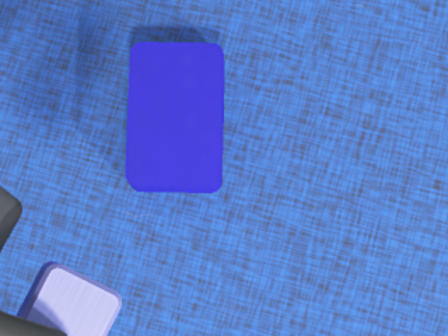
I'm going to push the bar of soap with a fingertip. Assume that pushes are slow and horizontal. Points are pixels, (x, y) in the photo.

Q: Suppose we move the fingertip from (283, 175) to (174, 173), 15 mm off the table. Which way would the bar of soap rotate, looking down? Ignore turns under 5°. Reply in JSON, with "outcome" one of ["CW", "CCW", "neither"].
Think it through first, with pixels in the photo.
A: In the photo, it goes mostly left.
The center of mass is at (176, 117).
The push's line passes below the center of mass.
Pushing left, below the center of mass, turns it clockwise.
Answer: {"outcome": "CW"}
